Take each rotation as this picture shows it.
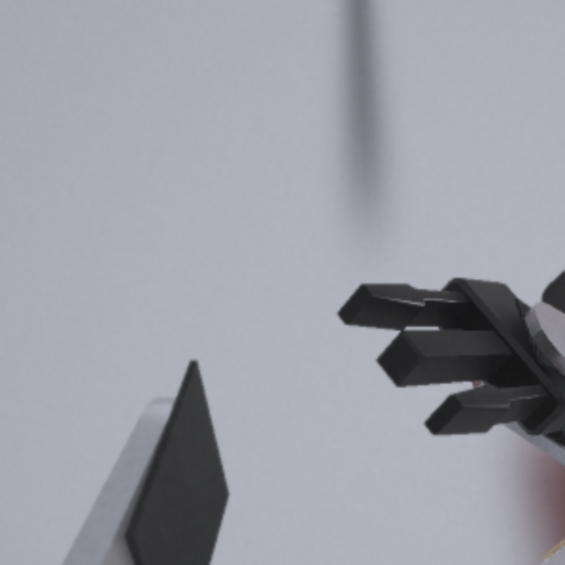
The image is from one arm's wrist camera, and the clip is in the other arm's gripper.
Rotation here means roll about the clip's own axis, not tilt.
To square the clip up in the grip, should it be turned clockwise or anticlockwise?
clockwise

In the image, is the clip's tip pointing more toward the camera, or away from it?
toward

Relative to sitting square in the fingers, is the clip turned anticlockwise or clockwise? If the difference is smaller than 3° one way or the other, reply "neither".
anticlockwise
